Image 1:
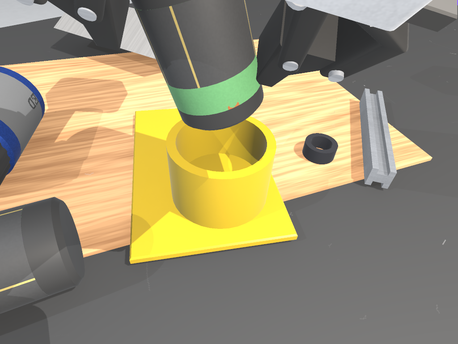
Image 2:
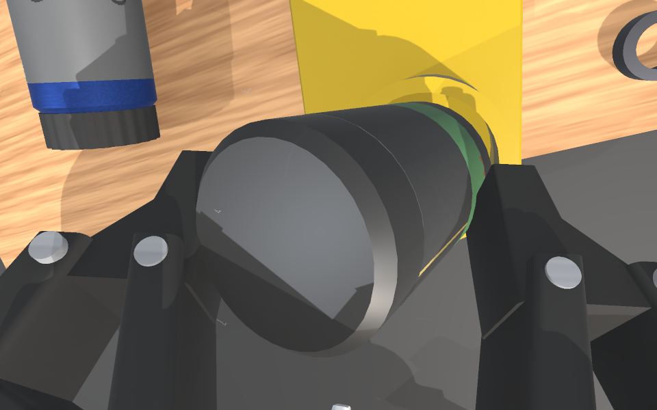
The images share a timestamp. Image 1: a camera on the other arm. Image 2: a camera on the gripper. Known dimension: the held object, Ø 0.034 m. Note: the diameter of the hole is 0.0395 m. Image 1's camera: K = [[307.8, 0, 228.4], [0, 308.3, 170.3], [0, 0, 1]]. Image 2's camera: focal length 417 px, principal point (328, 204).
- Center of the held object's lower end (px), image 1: (222, 107)
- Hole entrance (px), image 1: (221, 140)
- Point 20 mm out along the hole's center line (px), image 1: (223, 99)
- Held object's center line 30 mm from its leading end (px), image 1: (199, 32)
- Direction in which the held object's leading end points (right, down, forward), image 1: [0.25, 0.70, 0.67]
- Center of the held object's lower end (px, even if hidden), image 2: (419, 173)
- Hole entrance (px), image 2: (422, 166)
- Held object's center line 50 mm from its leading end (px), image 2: (294, 238)
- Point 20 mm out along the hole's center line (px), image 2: (417, 185)
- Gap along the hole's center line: 15 mm
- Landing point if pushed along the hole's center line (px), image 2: (422, 160)
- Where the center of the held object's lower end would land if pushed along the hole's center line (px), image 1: (221, 137)
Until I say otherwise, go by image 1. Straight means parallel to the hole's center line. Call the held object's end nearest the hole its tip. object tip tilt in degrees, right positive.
17
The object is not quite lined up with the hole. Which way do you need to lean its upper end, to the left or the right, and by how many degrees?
To the right, 17°
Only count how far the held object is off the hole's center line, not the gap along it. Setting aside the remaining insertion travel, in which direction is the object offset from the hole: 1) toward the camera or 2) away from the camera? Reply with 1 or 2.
2
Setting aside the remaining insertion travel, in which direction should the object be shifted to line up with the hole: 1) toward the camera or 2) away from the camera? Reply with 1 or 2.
1
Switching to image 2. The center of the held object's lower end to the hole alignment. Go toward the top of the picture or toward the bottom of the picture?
Down
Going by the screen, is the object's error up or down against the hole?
The error is up on the screen.
